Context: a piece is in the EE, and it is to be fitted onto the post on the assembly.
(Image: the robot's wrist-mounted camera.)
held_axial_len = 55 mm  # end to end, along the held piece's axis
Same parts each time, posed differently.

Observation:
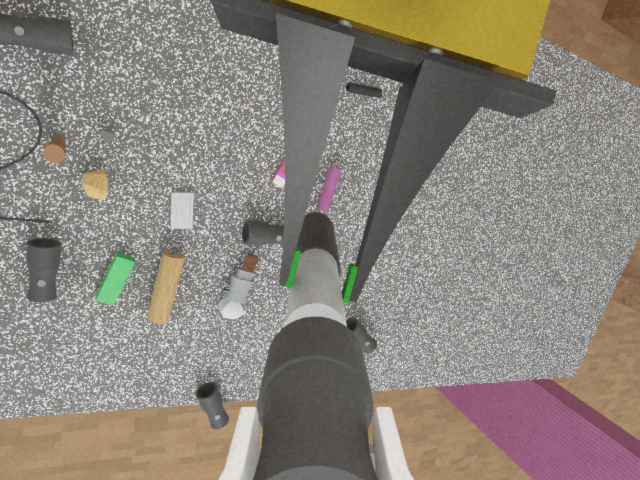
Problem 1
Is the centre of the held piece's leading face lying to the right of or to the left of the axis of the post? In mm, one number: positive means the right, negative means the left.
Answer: 0
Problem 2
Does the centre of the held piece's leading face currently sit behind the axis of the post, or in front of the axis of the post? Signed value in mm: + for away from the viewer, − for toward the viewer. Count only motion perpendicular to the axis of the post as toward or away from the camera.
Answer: 0
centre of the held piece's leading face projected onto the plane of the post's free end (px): [315, 333]
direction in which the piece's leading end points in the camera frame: [0.00, -0.23, 0.97]

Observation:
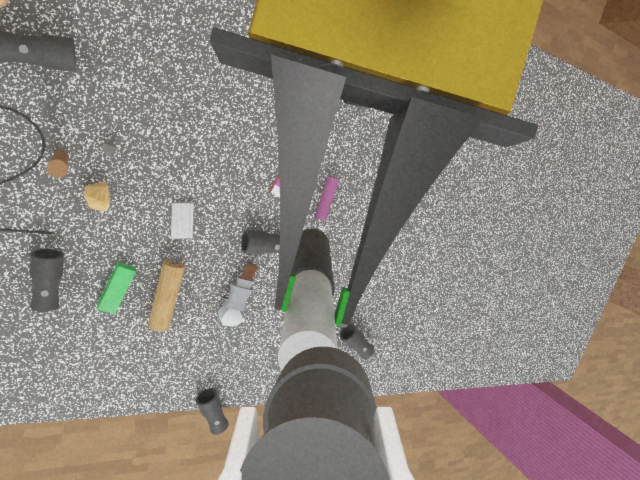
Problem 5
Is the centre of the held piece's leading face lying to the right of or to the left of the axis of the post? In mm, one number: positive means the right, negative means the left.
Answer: 5
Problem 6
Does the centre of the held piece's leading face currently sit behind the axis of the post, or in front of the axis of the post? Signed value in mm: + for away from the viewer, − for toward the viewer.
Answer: -3
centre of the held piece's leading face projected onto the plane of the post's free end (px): [322, 351]
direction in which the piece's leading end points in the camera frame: [0.05, 0.06, 1.00]

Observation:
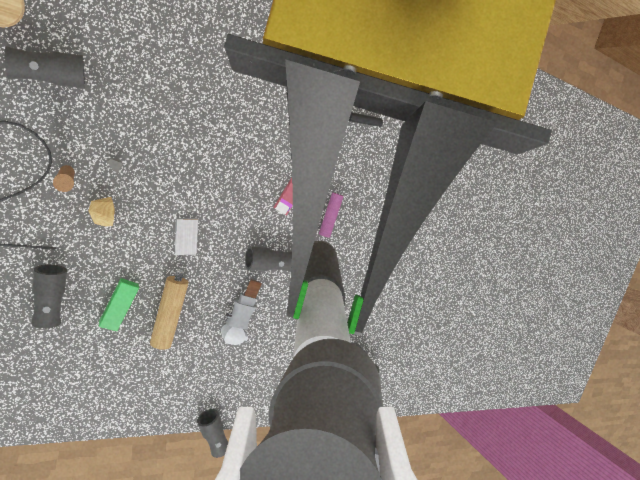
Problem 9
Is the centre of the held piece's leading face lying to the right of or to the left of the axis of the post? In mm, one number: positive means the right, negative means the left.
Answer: 2
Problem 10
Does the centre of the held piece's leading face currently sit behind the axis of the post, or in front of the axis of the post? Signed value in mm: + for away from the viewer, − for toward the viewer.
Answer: -4
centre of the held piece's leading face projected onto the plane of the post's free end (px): [330, 354]
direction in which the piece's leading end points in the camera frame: [0.10, -0.01, 0.99]

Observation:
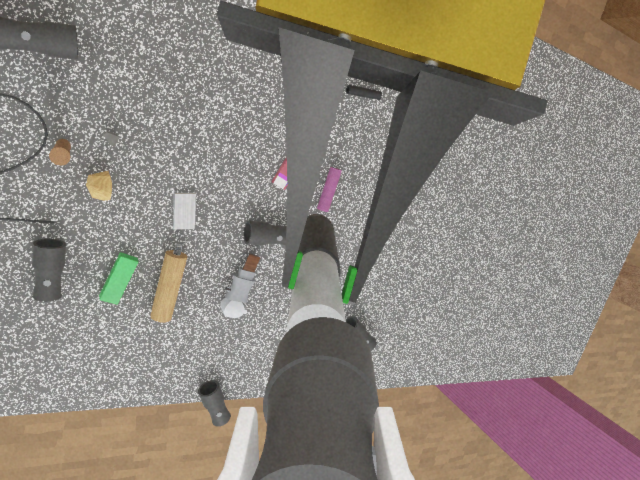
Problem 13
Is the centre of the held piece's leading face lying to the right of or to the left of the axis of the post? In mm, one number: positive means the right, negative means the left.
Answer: 2
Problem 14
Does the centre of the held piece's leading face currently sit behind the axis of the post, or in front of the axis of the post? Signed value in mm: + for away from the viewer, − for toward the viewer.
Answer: -3
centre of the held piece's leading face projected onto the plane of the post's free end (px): [322, 324]
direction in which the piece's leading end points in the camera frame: [0.05, -0.22, 0.97]

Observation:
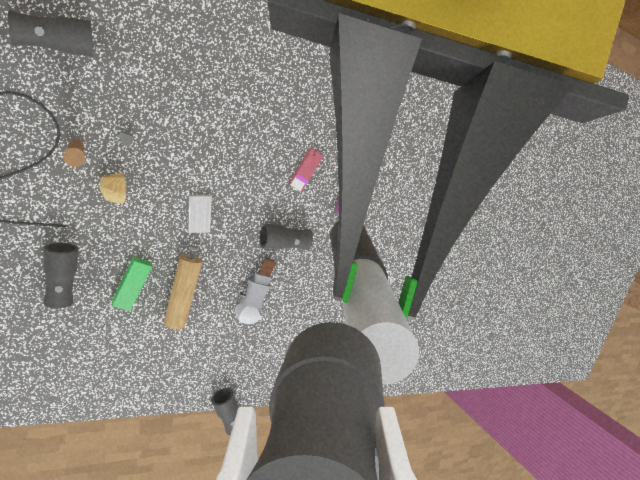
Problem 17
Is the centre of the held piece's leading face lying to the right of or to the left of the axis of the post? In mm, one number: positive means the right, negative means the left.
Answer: -16
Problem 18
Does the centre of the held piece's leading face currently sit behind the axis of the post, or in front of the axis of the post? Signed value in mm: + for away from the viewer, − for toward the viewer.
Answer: -3
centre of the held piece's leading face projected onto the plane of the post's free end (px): [331, 353]
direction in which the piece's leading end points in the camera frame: [0.10, -0.17, 0.98]

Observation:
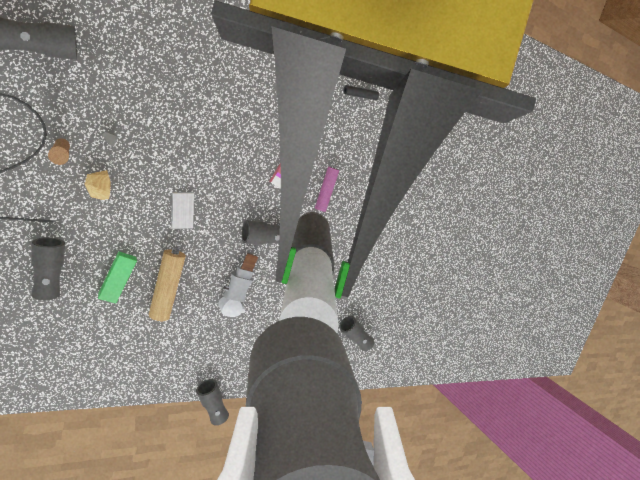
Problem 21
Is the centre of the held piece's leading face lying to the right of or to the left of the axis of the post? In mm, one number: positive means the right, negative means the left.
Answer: -3
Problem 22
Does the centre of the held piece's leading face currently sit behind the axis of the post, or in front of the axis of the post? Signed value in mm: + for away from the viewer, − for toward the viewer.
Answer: -2
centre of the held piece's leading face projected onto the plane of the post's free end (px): [301, 320]
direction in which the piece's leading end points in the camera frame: [-0.10, -0.23, 0.97]

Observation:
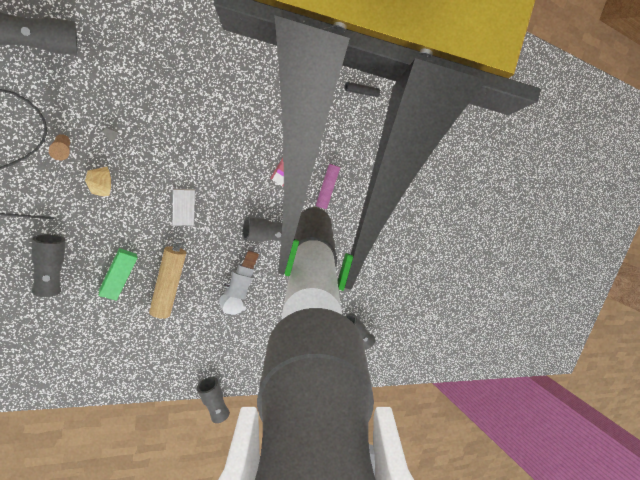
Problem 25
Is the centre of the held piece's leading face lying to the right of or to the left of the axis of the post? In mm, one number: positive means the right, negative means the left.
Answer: 1
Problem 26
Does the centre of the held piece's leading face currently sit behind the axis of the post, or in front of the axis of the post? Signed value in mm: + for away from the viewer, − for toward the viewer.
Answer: -2
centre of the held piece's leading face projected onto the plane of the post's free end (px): [315, 312]
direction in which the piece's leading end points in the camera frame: [0.00, -0.32, 0.95]

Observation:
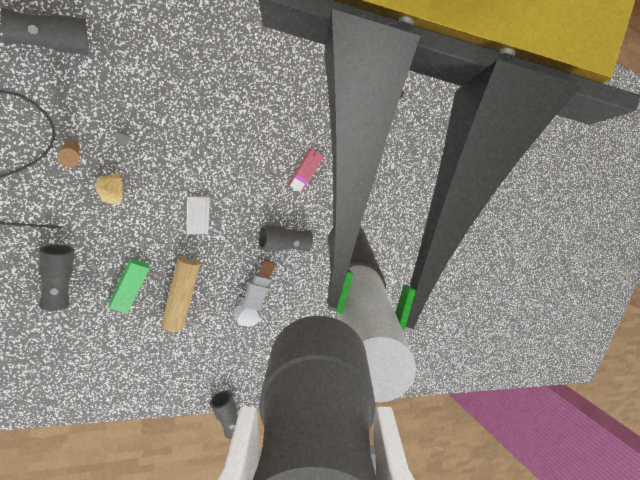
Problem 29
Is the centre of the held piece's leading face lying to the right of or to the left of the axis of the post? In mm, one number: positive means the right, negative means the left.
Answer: -17
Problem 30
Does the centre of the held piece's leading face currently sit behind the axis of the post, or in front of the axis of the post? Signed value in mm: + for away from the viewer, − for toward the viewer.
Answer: -6
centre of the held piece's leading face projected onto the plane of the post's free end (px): [318, 359]
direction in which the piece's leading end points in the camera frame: [0.02, -0.23, 0.97]
